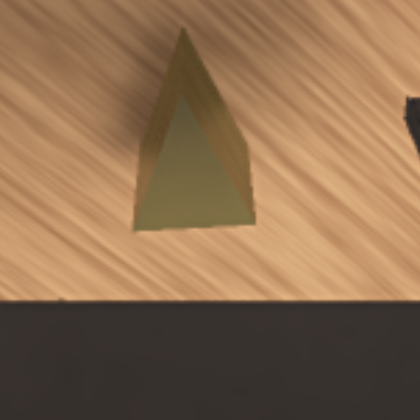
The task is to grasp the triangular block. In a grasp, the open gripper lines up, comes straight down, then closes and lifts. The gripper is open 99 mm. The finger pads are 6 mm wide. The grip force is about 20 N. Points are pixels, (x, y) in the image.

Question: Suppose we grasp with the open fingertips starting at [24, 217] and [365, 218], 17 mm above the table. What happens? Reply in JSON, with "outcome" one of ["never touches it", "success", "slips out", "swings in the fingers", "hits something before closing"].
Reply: {"outcome": "never touches it"}
